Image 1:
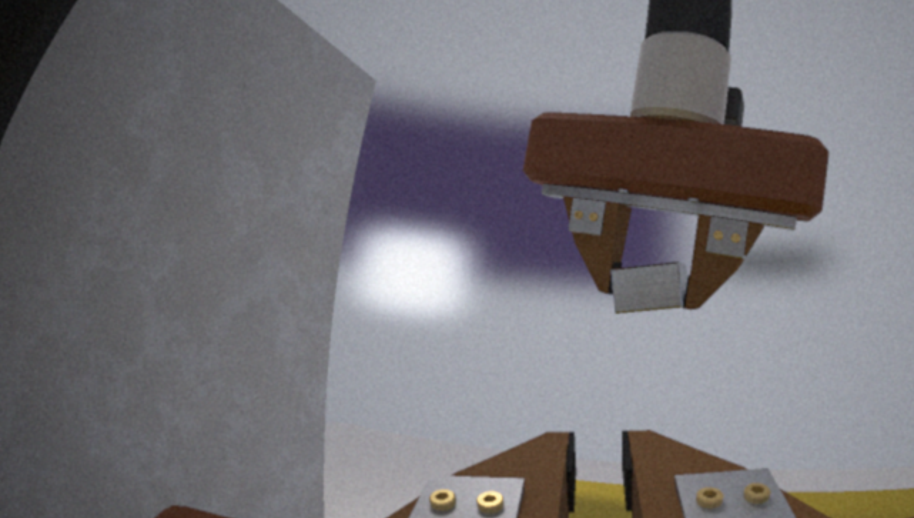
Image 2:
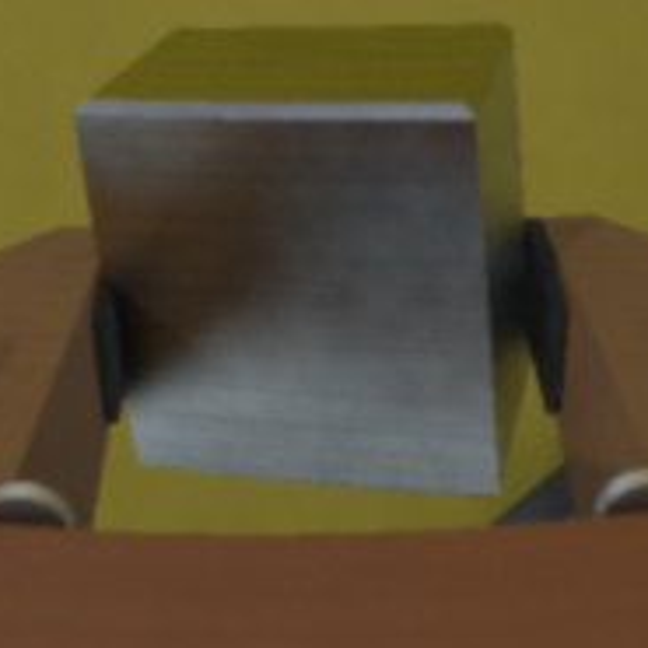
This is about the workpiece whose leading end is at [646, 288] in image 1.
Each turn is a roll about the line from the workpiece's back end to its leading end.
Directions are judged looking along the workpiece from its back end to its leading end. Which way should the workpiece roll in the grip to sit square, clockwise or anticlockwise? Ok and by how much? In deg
16° anticlockwise
